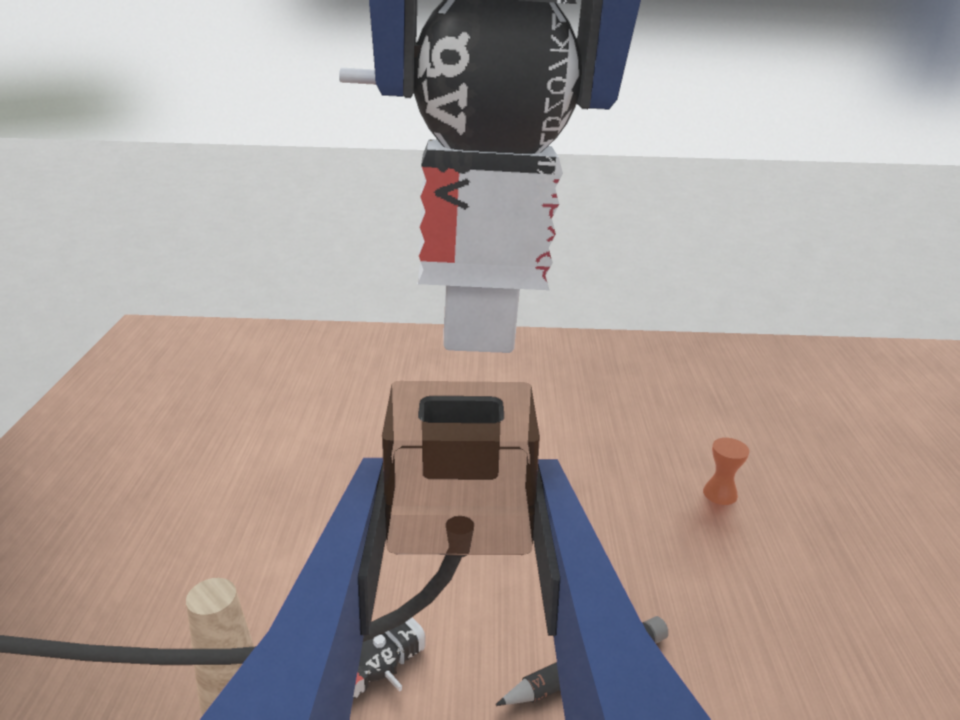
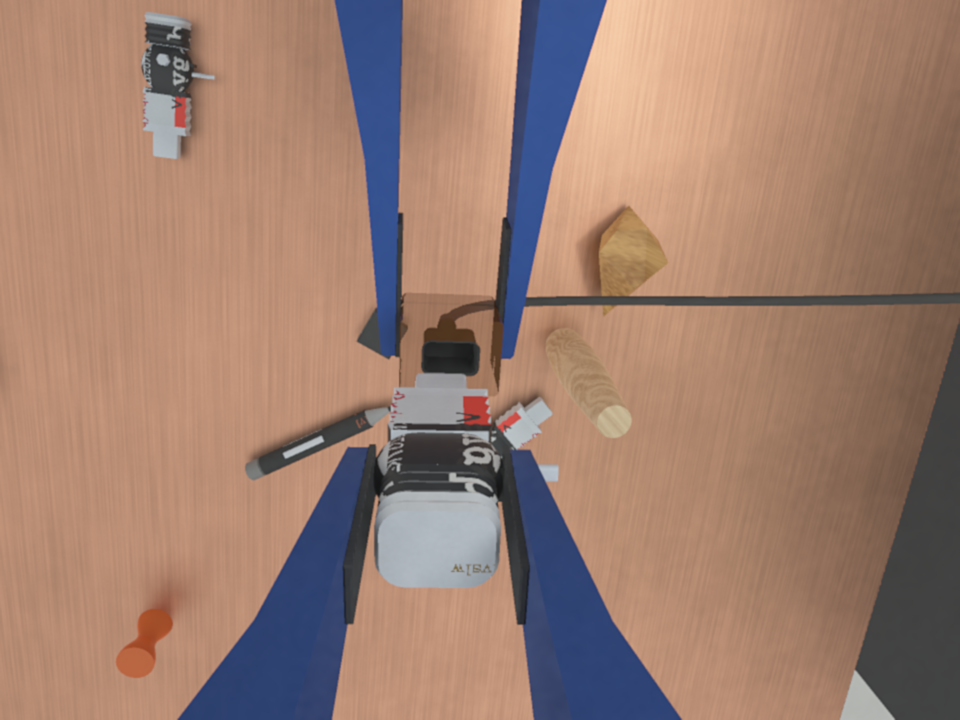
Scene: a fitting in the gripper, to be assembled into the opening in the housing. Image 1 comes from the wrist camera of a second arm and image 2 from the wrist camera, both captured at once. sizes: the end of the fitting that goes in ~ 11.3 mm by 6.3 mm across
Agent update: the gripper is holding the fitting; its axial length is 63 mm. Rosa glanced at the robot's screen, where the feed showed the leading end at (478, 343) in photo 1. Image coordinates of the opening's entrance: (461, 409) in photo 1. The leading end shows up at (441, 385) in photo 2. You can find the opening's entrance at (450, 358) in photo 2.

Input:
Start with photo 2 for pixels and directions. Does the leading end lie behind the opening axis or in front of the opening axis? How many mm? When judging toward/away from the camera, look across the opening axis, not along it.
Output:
behind, 2.1 mm
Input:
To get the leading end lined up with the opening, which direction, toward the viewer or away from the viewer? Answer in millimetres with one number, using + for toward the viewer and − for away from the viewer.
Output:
2.1
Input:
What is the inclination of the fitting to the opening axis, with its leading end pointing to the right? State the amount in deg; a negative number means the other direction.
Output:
2
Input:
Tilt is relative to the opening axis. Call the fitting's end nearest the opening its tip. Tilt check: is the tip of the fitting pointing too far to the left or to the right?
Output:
right
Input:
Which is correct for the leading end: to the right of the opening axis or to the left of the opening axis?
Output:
left
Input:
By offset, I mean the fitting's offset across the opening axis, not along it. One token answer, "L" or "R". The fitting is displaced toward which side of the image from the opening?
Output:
L
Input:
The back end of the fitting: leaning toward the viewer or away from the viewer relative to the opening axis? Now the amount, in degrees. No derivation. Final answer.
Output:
toward, 1 degree
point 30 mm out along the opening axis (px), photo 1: (463, 232)
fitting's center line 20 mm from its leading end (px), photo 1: (486, 223)
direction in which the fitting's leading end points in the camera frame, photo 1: [-0.06, 0.89, 0.45]
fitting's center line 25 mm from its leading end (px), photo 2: (439, 434)
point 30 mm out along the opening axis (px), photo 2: (457, 412)
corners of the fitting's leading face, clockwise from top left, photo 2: (417, 373), (464, 374), (464, 398), (417, 397)
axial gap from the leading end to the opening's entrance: 10.8 mm
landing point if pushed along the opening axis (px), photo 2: (439, 368)
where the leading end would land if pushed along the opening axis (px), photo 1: (476, 401)
